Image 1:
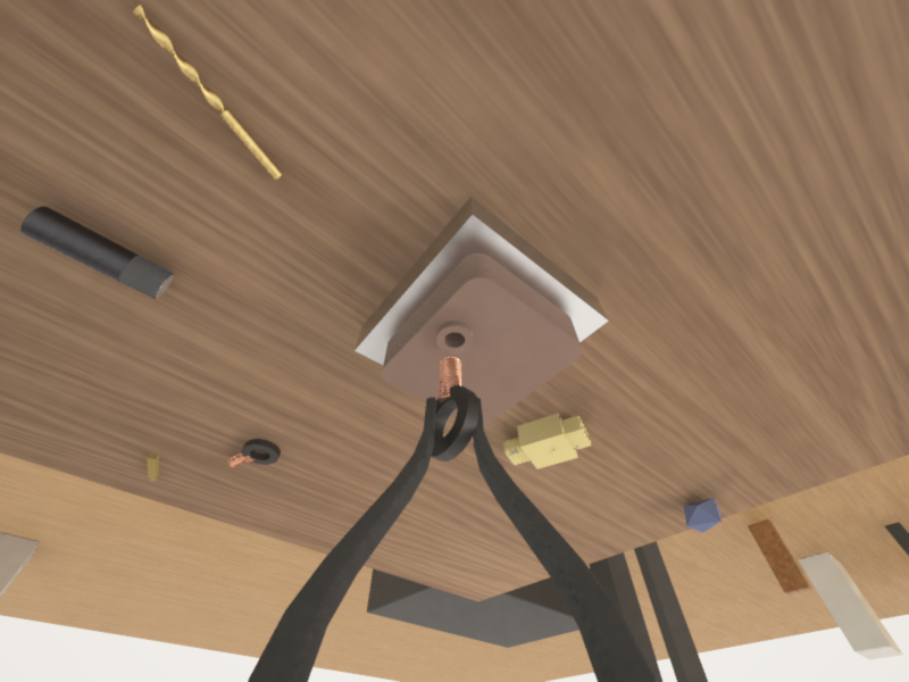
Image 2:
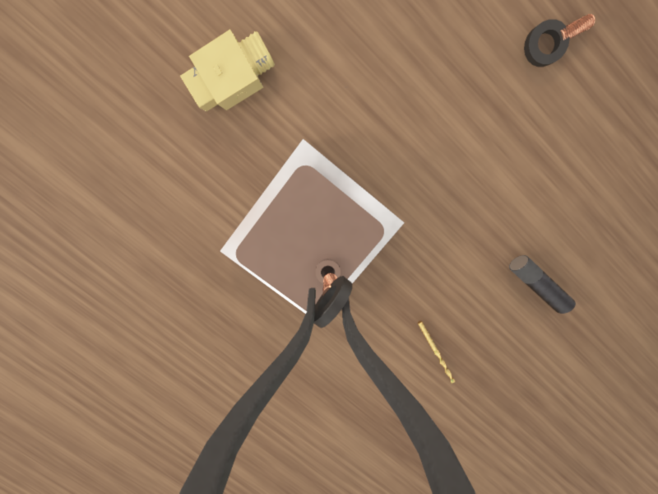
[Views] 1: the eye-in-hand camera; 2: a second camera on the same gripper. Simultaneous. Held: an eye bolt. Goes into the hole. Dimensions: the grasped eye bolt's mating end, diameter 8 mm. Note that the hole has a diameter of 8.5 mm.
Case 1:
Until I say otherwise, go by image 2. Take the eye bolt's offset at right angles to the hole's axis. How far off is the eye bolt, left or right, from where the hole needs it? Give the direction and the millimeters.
1.5 mm right
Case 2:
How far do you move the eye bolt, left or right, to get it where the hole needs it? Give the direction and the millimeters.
1.5 mm left
